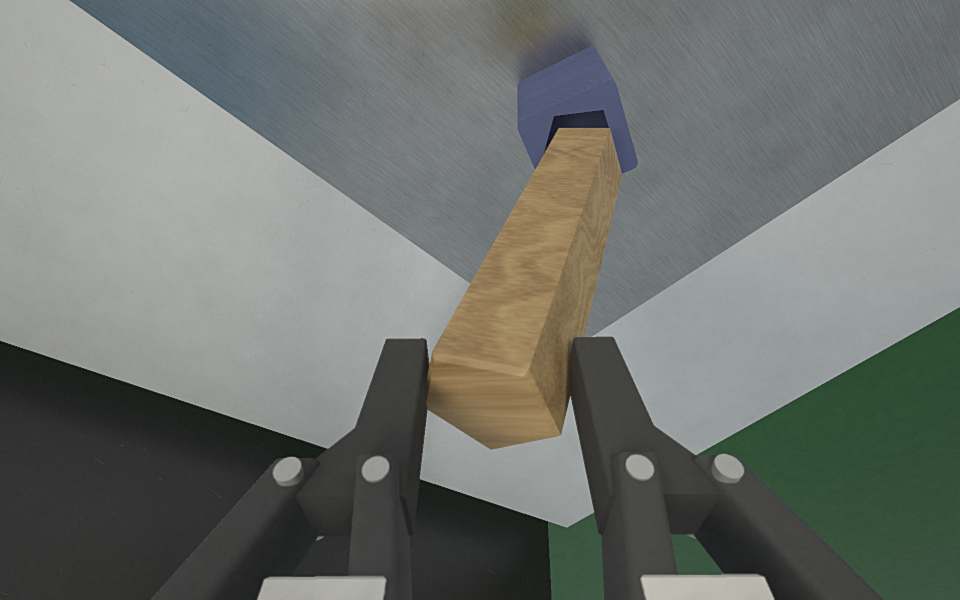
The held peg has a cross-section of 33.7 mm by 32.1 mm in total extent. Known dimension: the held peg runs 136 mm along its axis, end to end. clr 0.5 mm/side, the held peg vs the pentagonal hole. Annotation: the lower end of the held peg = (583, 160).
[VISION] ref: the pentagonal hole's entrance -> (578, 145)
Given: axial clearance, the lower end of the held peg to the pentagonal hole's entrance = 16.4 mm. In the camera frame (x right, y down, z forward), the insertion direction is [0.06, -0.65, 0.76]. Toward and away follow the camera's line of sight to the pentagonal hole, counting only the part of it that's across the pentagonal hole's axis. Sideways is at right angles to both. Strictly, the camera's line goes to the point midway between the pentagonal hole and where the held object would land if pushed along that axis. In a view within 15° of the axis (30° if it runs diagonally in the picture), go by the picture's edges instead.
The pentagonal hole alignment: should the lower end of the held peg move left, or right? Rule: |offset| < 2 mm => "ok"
ok

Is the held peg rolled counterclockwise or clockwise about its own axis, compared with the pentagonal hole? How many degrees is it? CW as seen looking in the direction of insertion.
clockwise, 2°

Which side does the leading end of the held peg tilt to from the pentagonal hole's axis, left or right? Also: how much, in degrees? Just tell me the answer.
right, 14°

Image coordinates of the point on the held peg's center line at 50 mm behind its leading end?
(560, 216)

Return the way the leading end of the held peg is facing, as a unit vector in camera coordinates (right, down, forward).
[0.32, -0.62, 0.71]

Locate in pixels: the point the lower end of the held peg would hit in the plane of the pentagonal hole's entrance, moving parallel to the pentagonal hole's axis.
(579, 145)

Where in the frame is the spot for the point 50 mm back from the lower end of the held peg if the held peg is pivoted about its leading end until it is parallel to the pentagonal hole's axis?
(598, 219)
